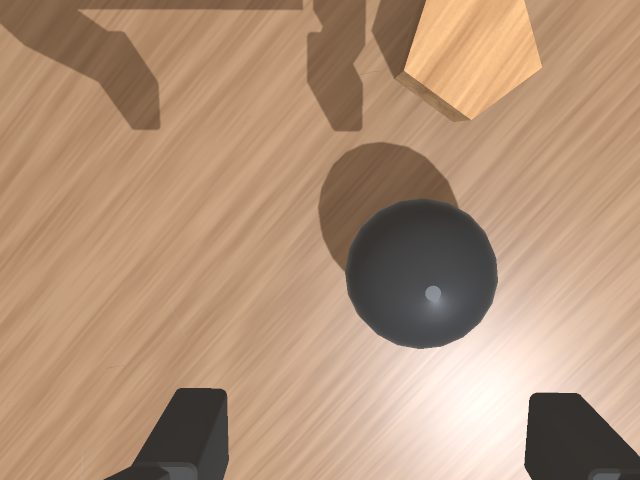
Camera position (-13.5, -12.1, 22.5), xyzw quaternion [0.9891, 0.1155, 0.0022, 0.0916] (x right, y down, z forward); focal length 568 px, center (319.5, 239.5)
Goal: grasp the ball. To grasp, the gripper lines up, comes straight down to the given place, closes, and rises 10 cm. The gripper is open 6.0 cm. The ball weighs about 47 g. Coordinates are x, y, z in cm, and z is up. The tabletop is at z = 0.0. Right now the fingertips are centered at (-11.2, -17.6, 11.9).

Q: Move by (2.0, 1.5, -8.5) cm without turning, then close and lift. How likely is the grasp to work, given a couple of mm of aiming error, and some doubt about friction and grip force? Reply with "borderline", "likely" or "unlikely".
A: borderline
